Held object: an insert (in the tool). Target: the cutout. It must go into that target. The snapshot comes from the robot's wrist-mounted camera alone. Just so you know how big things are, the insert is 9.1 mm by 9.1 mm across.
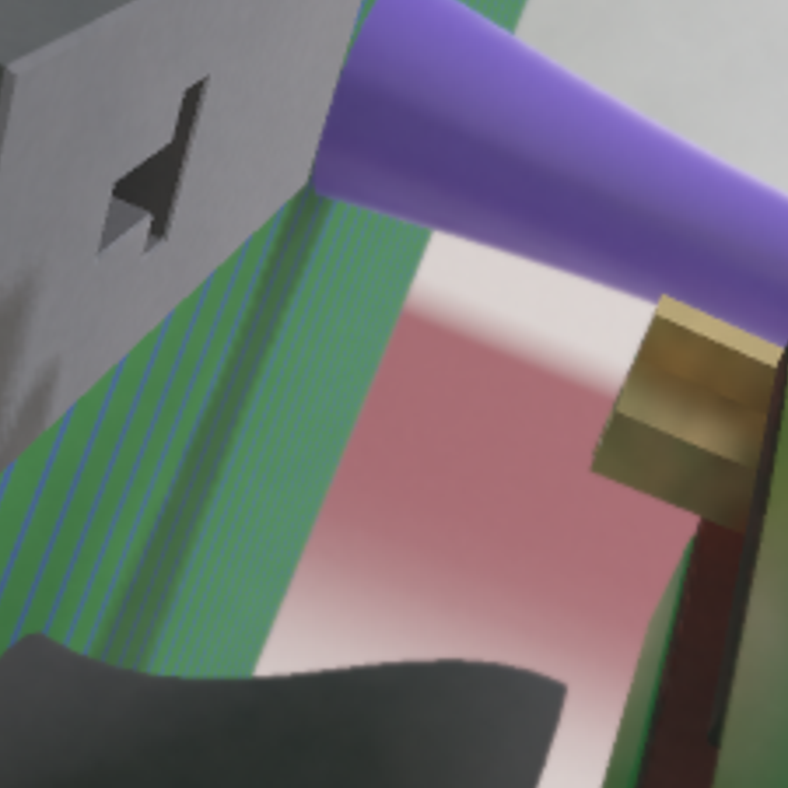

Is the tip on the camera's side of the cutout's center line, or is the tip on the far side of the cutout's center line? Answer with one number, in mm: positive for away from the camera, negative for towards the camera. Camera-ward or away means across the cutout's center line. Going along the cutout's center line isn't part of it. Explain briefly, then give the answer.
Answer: Tip at [617, 401], cutout at [148, 190]
Gap along the axis ≈ 23.6 mm
Pushed straight in, it lands at [135, 198]
Its miss has a component of 8.9 px towards the camera
Scale that way ≈ 6.21 px/mm
Offset = 8.9 / 6.21 = 1.4 mm
=> -1.4
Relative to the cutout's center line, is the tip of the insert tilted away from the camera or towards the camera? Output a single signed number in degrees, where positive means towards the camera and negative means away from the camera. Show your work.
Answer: If it were straight, the insert would be seen about 91° from end-on
It's seen about 91° from end-on
Its back end leans 91 - 91 = 0°
=> 0
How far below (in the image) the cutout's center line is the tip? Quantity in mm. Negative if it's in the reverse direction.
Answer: 0.6
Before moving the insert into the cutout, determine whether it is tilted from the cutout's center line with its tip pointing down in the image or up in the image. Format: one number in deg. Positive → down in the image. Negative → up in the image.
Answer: 0
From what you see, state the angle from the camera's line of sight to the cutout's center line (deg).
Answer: 76°
